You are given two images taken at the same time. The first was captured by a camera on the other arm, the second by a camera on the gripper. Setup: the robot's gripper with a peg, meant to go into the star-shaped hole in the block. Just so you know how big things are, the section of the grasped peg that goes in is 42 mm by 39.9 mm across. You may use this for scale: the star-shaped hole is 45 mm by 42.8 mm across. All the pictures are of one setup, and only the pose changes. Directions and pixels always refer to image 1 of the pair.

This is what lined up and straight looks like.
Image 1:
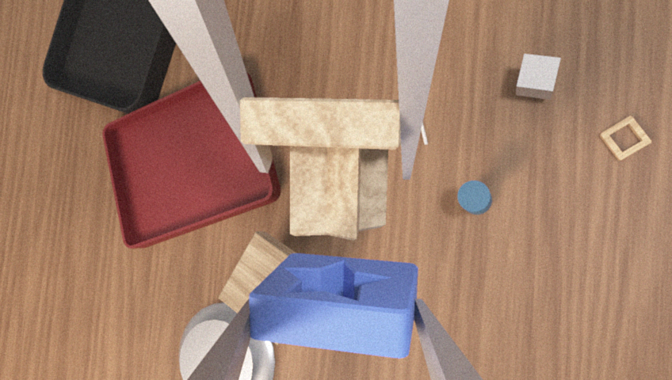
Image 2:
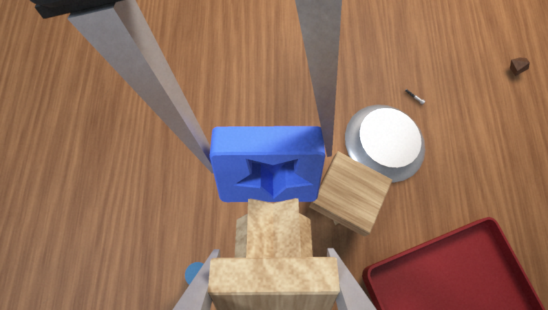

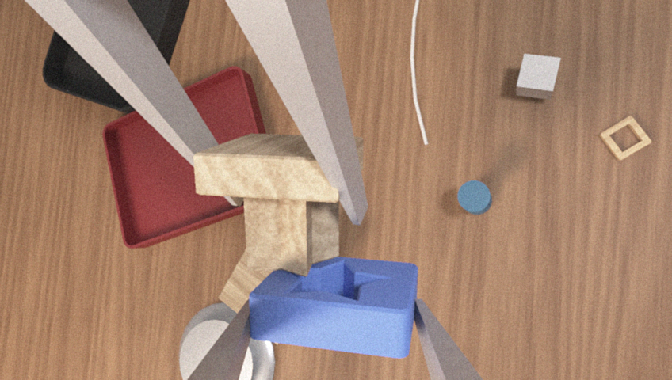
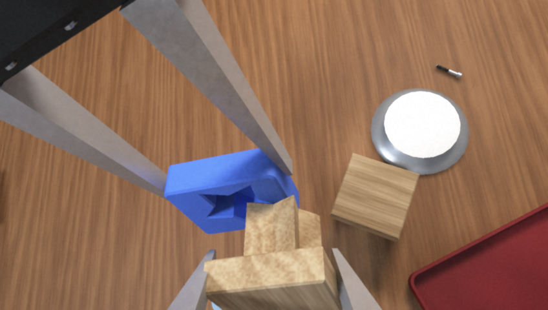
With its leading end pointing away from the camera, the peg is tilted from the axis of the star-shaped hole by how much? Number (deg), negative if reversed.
4

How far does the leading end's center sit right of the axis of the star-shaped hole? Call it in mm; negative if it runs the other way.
-19

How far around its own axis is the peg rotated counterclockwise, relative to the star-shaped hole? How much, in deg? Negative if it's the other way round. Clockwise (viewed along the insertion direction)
0

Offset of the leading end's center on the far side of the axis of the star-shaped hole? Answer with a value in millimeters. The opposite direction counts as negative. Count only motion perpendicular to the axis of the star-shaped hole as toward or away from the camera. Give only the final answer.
14
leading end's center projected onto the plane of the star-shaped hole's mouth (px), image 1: (290, 267)
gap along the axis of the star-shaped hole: 3 mm

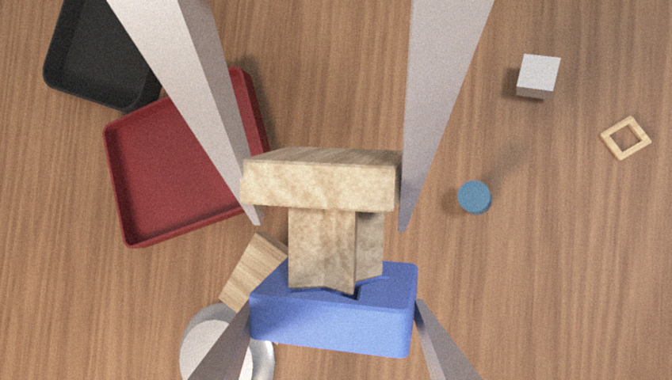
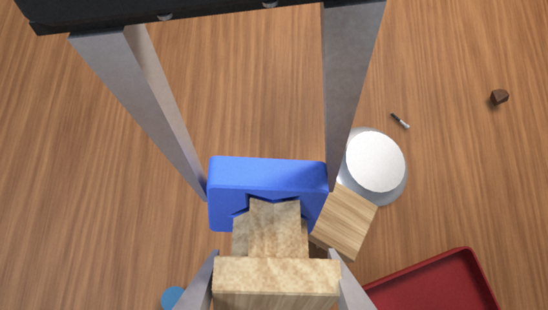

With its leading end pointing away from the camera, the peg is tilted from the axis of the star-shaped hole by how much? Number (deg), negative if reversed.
0

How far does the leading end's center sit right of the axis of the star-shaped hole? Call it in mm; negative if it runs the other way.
-1

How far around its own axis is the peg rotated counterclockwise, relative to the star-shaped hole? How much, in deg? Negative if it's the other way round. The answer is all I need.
0

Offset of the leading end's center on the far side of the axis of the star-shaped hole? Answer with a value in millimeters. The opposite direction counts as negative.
0
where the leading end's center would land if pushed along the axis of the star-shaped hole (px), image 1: (330, 278)
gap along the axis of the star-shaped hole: 0 mm
